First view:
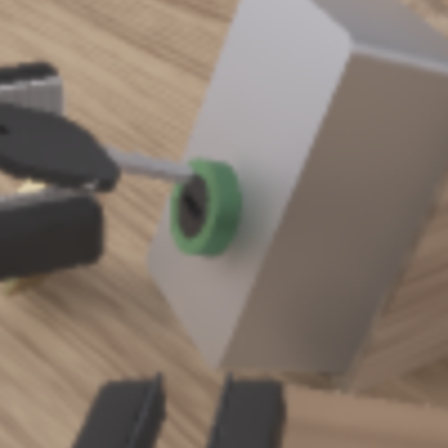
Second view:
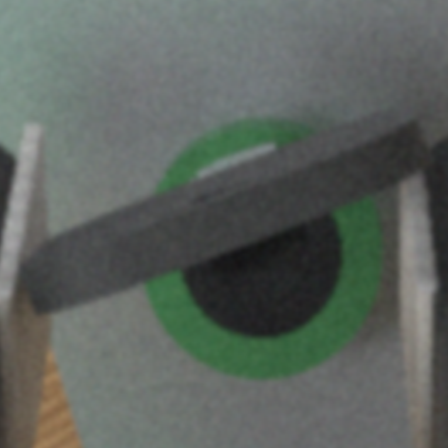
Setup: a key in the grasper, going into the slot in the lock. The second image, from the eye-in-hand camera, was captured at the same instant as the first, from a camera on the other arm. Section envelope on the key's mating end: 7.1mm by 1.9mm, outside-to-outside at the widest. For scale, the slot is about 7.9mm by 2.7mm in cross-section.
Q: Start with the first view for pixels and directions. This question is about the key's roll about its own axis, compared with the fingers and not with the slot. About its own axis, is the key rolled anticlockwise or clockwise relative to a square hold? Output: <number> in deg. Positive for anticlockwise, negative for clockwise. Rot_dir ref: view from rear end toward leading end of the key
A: +19
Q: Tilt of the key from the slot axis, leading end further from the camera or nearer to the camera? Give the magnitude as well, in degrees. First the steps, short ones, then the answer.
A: If it were straight, the key would be seen about 61° from end-on
It's seen about 56° from end-on
Its rear end leans 61 - 56 = 5° nearer to the camera, so its leading end points further from the camera
Final answer: 5° further
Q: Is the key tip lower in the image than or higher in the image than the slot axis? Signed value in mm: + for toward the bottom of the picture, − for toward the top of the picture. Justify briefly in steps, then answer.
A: Leading end at (191, 173), slot at (192, 206)
Gap along the axis ≈ 3.1 mm
Pushed straight in, it lands at (205, 175)
Its miss has a component of 32.2 px toward the top of the picture
Scale that way ≈ 5.1 px/mm
Offset = 32.2 / 5.1 = 6.3 mm
Final answer: -6.3
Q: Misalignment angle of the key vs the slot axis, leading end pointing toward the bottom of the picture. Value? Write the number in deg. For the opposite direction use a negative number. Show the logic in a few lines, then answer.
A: Leading end at (191, 173)
30 mm back along its center line: (52, 147)
If it were straight, that would be at (45, 152)
The difference has a component of 6.1 px toward the top of the picture
At about 5.64 px/mm, that's 6.1 / 5.64 = 1.1 mm
Its rear end leans asin(1.1 / 30) = 2° that way, so its leading end points toward the bottom of the picture
Final answer: +2
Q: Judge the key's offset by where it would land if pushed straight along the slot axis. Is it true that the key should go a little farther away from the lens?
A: Yes
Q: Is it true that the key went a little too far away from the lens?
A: No
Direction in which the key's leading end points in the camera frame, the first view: [0.75, 0.08, 0.65]
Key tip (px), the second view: (234, 168)
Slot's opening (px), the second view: (260, 253)
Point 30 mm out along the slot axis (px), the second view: (241, 346)
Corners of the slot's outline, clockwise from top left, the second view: (207, 252), (302, 220), (313, 253), (218, 286)
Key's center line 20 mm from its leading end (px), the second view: (231, 188)
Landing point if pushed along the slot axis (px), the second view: (236, 161)
